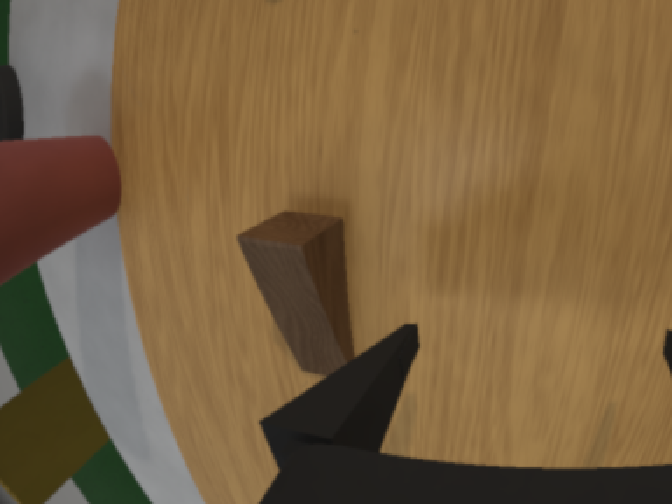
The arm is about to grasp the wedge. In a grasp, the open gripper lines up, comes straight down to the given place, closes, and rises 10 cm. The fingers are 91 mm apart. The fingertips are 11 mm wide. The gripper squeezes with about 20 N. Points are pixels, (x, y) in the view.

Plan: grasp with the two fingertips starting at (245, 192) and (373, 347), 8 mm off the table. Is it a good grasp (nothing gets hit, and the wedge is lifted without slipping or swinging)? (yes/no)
yes
